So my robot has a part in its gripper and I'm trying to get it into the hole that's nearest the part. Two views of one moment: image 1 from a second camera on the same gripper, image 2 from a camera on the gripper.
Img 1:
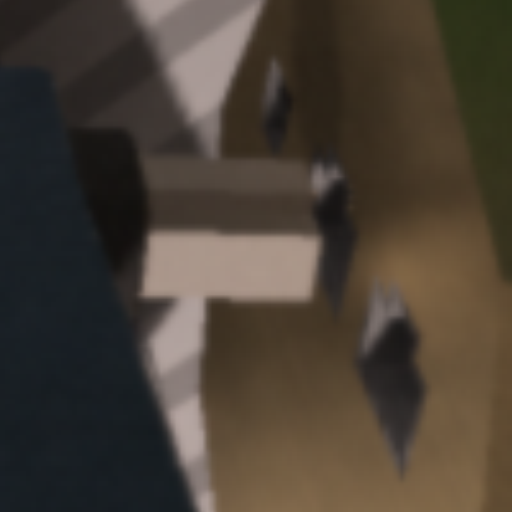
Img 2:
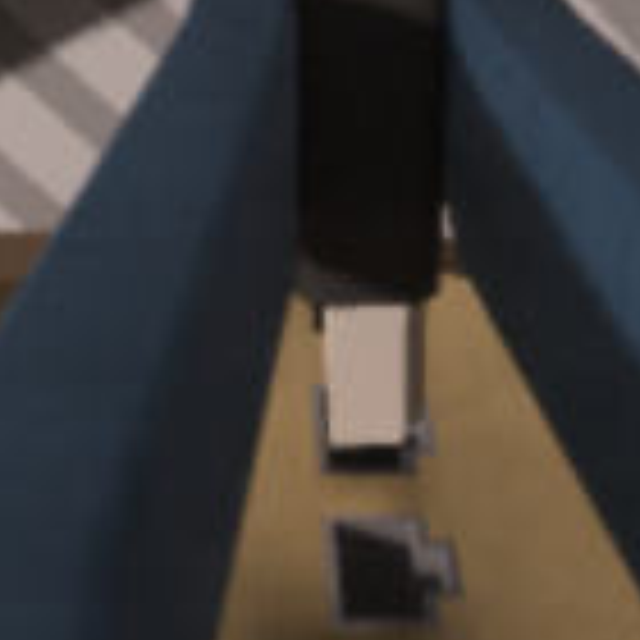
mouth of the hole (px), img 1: [326, 230]
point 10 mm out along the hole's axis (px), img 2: [368, 339]
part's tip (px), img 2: [362, 409]
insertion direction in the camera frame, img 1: [0.99, 0.07, 0.09]
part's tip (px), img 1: [302, 229]
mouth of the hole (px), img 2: [362, 429]
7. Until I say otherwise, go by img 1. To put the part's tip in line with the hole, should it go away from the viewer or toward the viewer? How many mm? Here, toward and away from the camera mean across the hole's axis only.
toward, 0.2 mm
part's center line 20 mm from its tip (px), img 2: [363, 219]
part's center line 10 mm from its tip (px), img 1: [190, 225]
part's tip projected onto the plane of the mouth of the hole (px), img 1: [326, 230]
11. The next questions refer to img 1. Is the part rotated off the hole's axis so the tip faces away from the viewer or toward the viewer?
toward
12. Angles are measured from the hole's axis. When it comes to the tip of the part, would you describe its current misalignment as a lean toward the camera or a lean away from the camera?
Toward
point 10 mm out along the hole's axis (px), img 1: [215, 224]
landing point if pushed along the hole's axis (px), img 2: [360, 428]
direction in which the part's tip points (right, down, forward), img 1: [1.00, 0.04, 0.04]
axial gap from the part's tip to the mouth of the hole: 2.1 mm
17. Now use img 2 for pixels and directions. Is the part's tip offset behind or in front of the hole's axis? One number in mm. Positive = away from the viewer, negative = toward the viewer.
0.1
